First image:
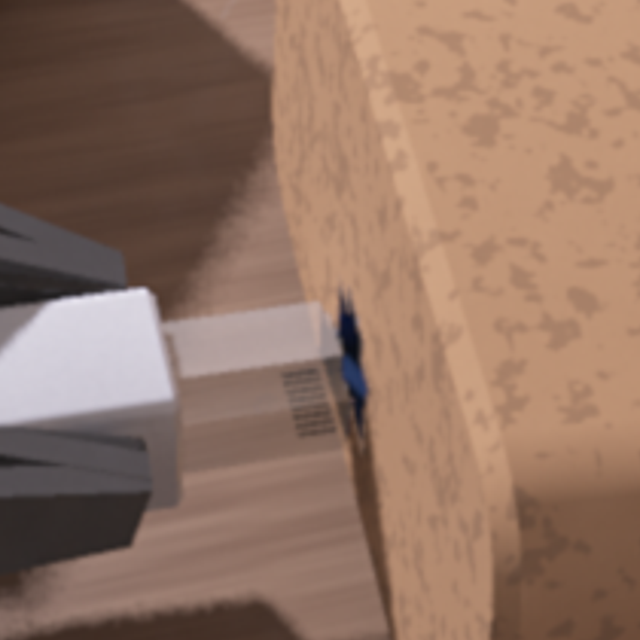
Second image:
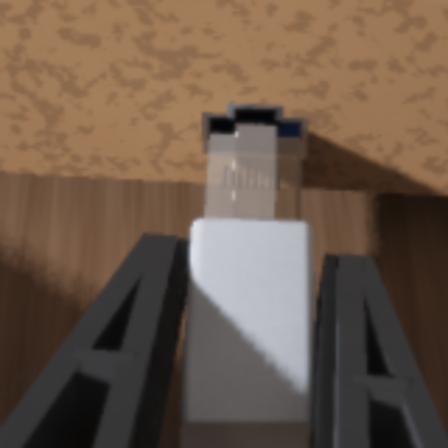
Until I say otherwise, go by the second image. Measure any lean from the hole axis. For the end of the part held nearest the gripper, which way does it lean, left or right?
right
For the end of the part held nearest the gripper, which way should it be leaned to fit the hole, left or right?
left
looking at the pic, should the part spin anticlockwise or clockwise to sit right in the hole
anticlockwise
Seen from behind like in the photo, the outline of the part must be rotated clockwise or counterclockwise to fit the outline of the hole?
counterclockwise
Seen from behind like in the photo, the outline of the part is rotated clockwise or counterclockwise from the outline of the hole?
clockwise
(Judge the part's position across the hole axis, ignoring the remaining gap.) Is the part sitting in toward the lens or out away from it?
out
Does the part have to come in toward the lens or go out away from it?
in
